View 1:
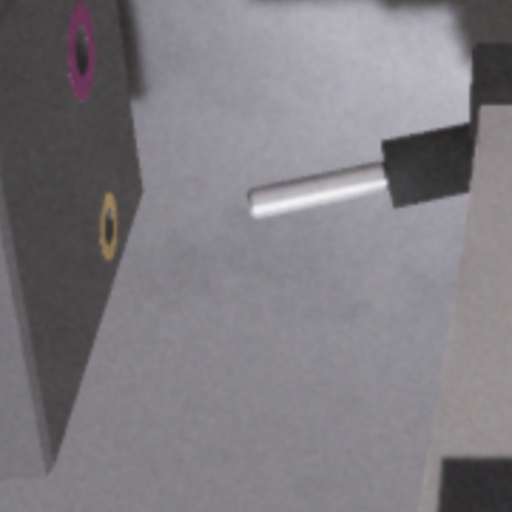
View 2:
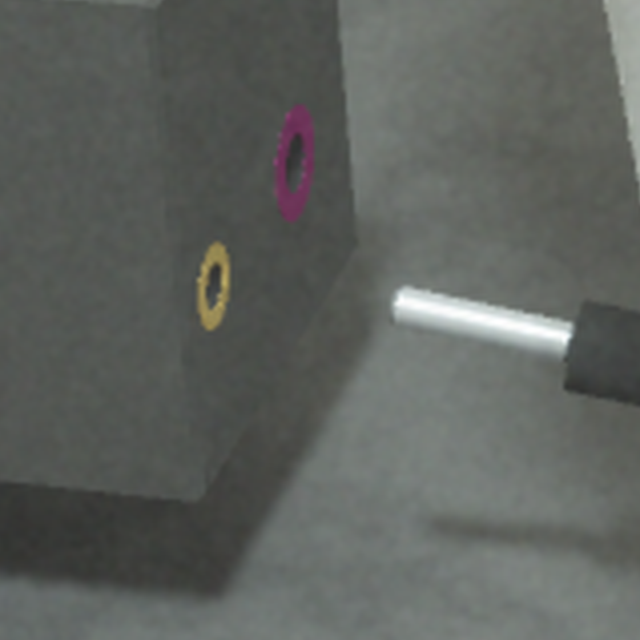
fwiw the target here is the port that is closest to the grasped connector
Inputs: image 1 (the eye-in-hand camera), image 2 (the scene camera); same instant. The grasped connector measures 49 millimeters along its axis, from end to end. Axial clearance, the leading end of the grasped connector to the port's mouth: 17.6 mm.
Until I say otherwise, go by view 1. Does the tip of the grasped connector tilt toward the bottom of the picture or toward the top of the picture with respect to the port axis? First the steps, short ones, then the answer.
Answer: Tip at (248, 204)
20 mm back along its center line: (402, 171)
If it were straight, that would be at (405, 196)
The difference has a component of 25.4 px toward the top of the picture
At about 7.89 px/mm, that's 25.4 / 7.89 = 3.2 mm
Its rear end leans asin(3.2 / 20) = 9° that way, so its tip points toward the bottom of the picture
Answer: down
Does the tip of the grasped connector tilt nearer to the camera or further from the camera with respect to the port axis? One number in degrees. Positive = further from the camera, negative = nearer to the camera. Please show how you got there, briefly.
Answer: If it were straight, the grasped connector would be seen about 82° from end-on
It's seen about 88° from end-on
Its rear end leans 88 - 82 = 6° further from the camera, so its tip points nearer to the camera
Answer: -6
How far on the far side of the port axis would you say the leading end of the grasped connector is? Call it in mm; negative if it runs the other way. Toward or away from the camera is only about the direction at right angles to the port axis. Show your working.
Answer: View 1: tip at (248, 204), port at (109, 226)
View 2: tip at (392, 305), port at (213, 286)
Let g be the gap along the axis, d the offset away from view 1's camera, and s the offset downward in view 1
s ≈ -1.9 mm
In view 1 it looks 17.1 mm out along the axis: 0.97 g + 0.23 d = 17.1
In view 2 it looks 0.2 mm across the axis (down is positive): 1.0 d - 0.04 s = 0.2
Solving: g = 17.6 mm, d = 0.1 mm
Answer: 0.1
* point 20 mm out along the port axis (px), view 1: (267, 218)
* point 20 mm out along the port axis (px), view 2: (411, 305)
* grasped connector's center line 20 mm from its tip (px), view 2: (595, 349)
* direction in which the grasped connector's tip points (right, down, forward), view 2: [-0.98, -0.21, 0.04]
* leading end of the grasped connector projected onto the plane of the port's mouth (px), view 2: (219, 289)
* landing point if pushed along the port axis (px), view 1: (109, 211)
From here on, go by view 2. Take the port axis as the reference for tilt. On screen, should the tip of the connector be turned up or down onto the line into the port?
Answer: down
